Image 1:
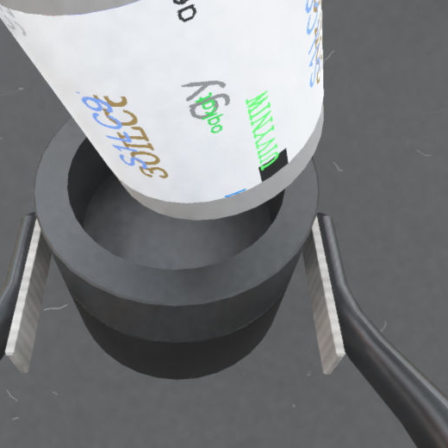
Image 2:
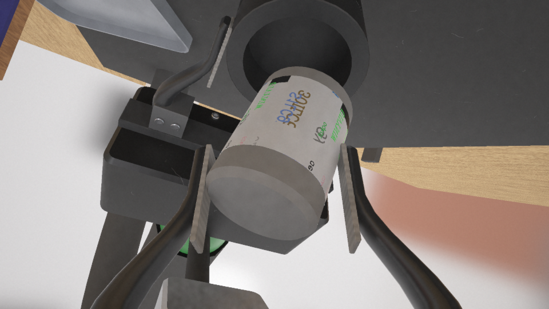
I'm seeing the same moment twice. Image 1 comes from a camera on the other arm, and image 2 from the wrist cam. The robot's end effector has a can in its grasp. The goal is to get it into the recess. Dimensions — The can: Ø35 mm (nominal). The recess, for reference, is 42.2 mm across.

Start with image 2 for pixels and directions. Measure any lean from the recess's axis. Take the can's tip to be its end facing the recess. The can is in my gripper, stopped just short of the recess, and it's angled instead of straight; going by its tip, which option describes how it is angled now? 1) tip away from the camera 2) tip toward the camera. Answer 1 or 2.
1

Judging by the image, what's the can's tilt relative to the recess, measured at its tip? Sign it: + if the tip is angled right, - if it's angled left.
16.4°

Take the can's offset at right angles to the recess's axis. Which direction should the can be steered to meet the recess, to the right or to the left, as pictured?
It should be steered to the left.

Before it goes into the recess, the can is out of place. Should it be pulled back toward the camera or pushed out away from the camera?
Pulled back
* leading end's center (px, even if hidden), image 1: (214, 132)
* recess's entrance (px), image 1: (176, 173)
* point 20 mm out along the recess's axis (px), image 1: (174, 93)
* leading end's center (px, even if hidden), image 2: (307, 103)
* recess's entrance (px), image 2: (296, 68)
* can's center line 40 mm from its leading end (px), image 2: (267, 188)
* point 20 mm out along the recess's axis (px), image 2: (294, 103)
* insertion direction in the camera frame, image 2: [0.08, -0.79, 0.60]
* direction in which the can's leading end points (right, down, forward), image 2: [0.36, -0.73, 0.58]
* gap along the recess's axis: 14 mm
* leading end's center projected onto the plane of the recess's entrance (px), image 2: (307, 79)
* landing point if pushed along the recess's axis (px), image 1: (210, 185)

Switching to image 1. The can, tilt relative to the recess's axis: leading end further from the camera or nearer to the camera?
further
